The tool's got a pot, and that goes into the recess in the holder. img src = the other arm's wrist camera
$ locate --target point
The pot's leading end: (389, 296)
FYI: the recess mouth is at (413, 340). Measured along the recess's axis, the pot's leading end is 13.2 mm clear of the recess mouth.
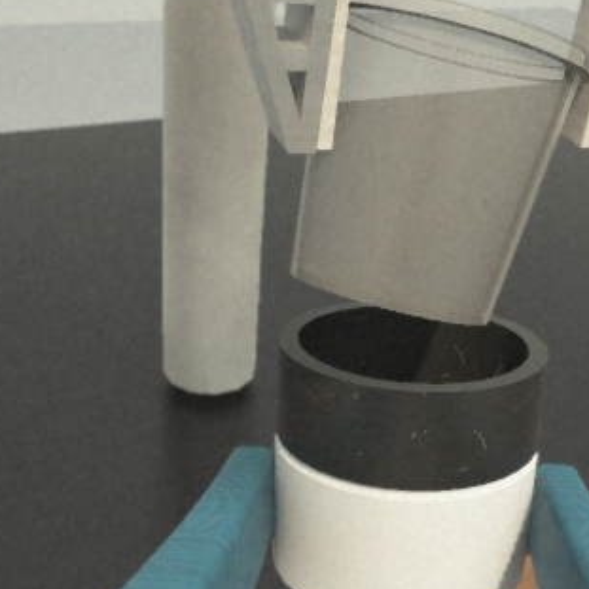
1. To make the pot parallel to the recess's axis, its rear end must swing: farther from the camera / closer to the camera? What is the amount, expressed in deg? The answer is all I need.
10° closer

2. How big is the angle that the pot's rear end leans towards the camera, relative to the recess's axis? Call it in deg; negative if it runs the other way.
-10

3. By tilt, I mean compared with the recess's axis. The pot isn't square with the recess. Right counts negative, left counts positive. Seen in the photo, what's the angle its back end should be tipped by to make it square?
11°

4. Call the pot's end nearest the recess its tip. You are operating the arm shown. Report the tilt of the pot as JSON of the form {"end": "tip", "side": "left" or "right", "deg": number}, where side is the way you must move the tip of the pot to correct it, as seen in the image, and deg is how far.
{"end": "tip", "side": "right", "deg": 11}
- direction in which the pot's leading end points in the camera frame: [-0.25, 0.96, 0.12]

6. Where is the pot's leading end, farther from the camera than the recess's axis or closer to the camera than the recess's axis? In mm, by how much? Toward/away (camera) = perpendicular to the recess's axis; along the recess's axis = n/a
21 mm closer

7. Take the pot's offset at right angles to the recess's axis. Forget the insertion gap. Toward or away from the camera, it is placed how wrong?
Too much toward the camera
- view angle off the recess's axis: 71°
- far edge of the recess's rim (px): (414, 306)
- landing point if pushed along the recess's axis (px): (383, 391)
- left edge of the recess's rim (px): (298, 332)
